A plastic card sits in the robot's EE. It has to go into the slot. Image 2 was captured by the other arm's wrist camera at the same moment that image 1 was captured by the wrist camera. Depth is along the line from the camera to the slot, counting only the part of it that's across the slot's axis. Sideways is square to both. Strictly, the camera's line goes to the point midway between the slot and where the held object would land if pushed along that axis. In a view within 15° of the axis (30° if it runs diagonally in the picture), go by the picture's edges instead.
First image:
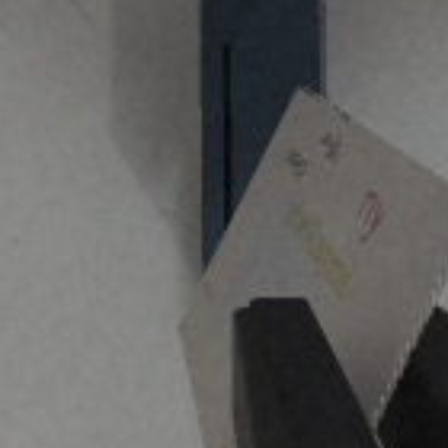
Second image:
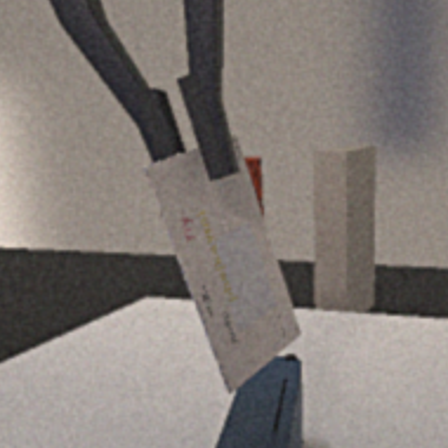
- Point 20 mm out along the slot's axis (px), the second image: (279, 356)
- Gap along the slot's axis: 16 mm
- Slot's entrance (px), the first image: (227, 169)
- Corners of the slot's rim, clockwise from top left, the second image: (283, 379), (287, 379), (277, 432), (272, 432)
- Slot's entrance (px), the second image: (280, 403)
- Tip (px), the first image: (241, 204)
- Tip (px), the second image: (267, 362)
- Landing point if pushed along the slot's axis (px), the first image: (250, 182)
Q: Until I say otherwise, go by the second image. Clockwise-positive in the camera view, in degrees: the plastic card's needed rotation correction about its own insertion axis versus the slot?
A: -28°
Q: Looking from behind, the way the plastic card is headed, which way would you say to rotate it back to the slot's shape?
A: Counterclockwise.
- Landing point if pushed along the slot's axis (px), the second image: (268, 401)
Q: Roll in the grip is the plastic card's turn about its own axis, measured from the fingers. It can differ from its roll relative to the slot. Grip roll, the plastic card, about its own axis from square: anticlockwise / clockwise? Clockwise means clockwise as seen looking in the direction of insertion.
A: Clockwise
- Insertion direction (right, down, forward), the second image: [0.04, 0.95, 0.32]
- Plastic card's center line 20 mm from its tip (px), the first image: (259, 236)
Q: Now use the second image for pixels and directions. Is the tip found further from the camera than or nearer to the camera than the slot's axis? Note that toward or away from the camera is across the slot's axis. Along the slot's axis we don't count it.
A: Further
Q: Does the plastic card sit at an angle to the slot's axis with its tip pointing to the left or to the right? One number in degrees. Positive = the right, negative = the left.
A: 16
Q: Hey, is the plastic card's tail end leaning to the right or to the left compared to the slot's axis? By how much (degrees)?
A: 16 degrees left
